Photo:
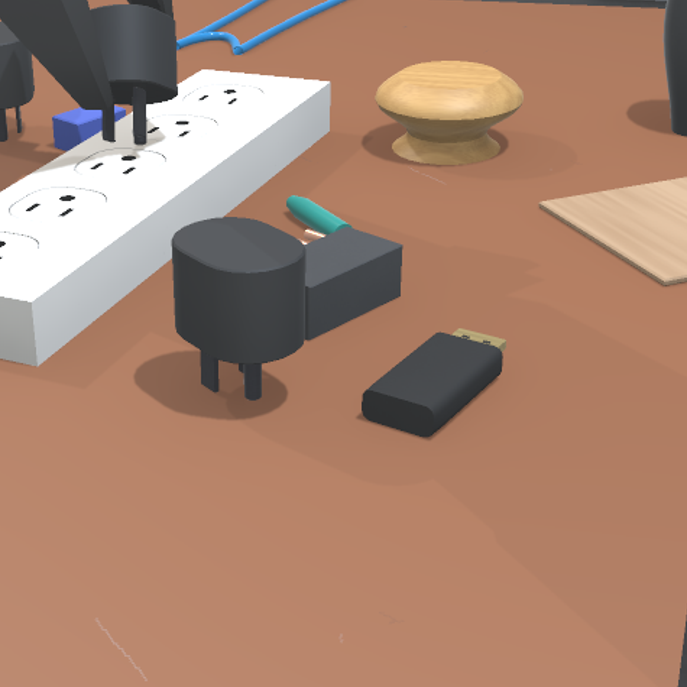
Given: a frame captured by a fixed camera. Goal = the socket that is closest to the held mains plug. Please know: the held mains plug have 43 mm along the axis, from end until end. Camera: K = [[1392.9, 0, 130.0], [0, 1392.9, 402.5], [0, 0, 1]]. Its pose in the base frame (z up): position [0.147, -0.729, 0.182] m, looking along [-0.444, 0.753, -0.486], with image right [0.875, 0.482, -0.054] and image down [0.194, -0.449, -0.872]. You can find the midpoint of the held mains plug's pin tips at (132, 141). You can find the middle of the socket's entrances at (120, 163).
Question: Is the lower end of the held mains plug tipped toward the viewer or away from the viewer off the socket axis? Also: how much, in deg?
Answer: 30° toward

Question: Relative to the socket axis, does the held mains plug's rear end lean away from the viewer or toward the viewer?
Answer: away

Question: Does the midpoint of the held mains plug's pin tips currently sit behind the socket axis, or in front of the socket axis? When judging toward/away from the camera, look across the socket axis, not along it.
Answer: behind

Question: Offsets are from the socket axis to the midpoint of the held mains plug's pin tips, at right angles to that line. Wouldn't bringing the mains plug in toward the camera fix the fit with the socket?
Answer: Yes

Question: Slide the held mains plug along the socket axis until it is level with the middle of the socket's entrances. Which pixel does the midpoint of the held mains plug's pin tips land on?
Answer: (132, 155)

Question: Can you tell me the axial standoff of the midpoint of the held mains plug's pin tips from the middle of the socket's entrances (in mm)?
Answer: 5.1

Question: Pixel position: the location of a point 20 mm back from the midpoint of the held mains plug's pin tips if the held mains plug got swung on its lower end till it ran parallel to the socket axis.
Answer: (128, 85)

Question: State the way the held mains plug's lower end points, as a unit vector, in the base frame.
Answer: [0.22, -0.44, -0.87]

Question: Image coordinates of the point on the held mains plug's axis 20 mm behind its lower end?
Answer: (130, 84)

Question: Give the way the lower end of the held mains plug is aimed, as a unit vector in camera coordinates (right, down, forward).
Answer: [0.03, 1.00, -0.01]

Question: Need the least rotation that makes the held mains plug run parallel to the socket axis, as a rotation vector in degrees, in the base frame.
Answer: [27, 13, 0]

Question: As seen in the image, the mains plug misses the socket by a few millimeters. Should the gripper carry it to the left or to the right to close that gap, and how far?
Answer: To the left, 4.5 mm
